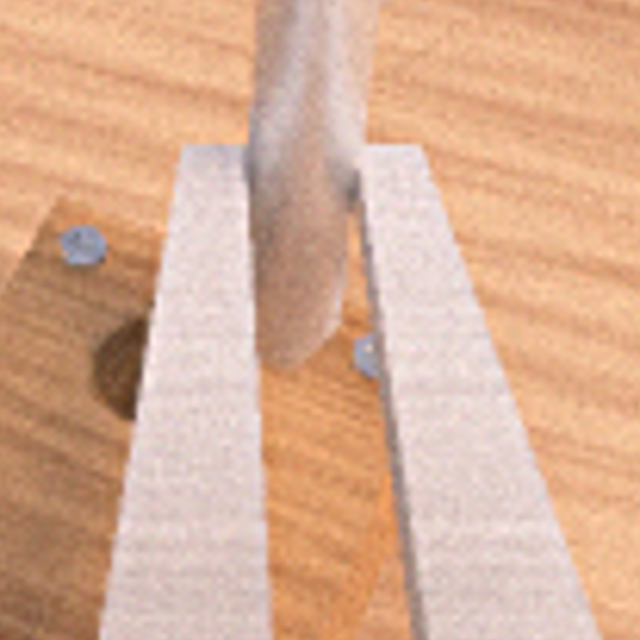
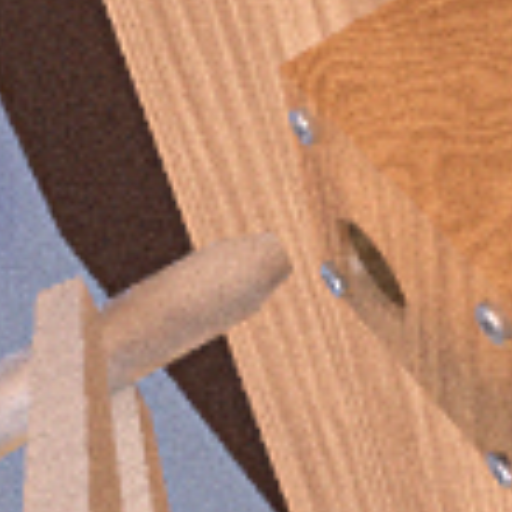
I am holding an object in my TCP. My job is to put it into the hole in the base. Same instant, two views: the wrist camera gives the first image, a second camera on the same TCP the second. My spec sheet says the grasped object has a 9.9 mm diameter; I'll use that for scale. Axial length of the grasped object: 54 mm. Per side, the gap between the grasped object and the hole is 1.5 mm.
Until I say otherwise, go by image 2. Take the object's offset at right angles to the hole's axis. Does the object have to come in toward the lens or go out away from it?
out
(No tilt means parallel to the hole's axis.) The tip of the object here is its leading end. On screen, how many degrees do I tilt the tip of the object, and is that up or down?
2°, up
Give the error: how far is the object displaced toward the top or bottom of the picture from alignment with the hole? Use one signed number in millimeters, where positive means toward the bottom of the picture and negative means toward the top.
-7.5 mm
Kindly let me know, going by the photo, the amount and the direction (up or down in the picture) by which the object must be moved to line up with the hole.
Down, 7.5 mm
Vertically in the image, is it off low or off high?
High
